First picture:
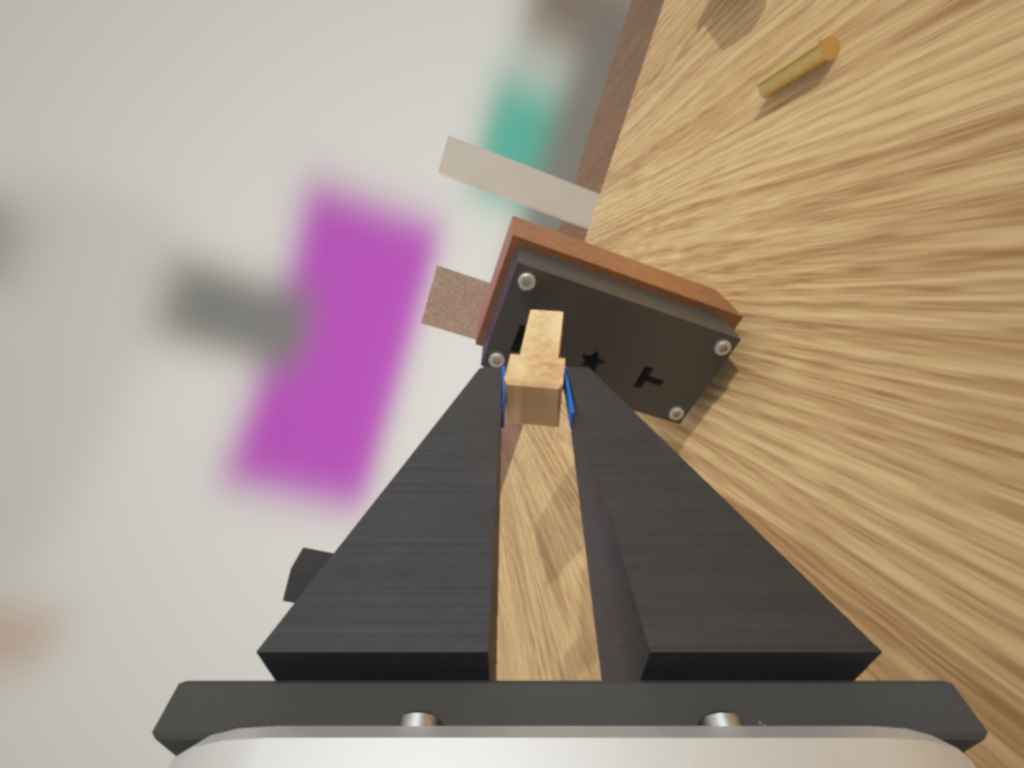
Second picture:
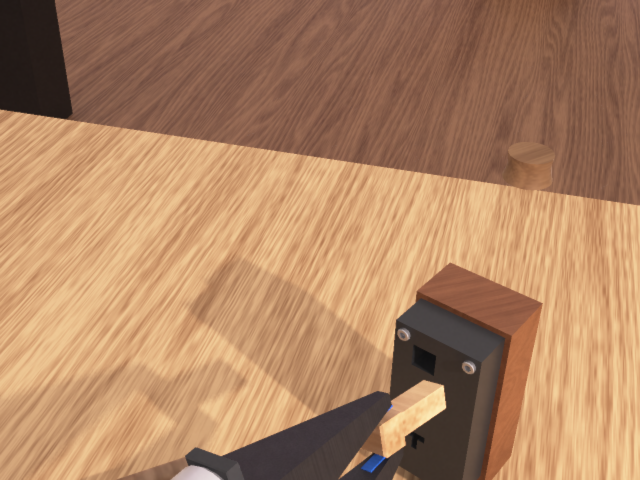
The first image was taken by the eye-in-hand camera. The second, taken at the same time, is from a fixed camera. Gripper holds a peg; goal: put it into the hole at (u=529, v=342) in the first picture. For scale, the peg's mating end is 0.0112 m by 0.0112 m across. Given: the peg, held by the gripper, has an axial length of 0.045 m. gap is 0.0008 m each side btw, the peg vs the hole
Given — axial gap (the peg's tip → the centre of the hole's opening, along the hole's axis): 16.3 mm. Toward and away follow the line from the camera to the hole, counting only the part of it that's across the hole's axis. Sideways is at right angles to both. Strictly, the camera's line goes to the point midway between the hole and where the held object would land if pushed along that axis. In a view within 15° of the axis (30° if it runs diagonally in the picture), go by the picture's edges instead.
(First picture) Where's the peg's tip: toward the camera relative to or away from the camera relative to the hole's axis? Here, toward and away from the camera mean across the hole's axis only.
Toward
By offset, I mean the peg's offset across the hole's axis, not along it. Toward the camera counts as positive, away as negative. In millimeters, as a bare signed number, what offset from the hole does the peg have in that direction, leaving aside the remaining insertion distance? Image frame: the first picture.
15.1
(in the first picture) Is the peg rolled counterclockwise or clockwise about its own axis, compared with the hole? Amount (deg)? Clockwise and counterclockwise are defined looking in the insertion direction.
19° counterclockwise
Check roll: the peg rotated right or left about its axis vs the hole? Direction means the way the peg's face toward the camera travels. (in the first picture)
Left
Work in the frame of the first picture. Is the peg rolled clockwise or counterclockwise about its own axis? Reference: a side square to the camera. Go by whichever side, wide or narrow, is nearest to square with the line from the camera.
Counterclockwise
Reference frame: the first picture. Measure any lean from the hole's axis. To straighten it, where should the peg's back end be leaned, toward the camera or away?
It should be leaned toward the camera.
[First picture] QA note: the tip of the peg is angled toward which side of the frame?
Right
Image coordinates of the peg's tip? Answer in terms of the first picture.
(546, 325)
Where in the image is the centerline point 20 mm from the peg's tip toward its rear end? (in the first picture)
(540, 356)
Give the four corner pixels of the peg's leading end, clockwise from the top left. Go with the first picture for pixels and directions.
(530, 309), (563, 311), (561, 339), (530, 337)
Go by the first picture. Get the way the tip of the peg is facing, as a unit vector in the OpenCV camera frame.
[0.15, -0.62, 0.77]
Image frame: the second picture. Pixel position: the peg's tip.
(434, 393)
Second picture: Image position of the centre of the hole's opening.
(423, 360)
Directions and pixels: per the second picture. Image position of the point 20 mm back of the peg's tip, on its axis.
(406, 412)
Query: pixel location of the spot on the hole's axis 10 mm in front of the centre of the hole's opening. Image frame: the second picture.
(411, 371)
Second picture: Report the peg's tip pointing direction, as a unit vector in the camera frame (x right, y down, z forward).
[0.70, -0.29, 0.65]
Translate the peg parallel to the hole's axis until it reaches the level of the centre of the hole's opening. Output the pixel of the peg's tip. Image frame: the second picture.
(453, 374)
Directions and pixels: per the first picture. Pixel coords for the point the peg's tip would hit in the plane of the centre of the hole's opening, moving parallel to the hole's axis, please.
(543, 305)
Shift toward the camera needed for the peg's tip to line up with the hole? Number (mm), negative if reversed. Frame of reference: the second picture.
-8.0
